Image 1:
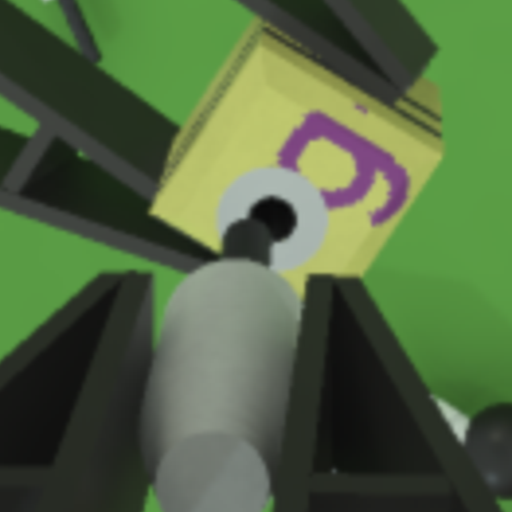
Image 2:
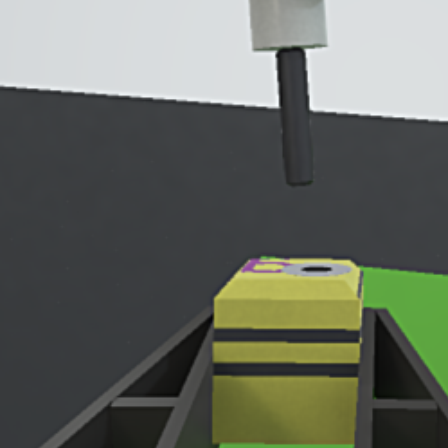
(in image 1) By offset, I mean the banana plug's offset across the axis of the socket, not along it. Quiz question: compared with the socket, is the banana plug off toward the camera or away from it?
Toward it
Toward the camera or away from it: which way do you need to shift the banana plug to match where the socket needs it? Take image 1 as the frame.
Away
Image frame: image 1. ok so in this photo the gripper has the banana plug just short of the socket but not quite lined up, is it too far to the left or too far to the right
too far to the left
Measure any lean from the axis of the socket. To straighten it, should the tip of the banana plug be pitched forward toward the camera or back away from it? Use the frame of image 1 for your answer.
The tip should be pitched forward toward the camera.
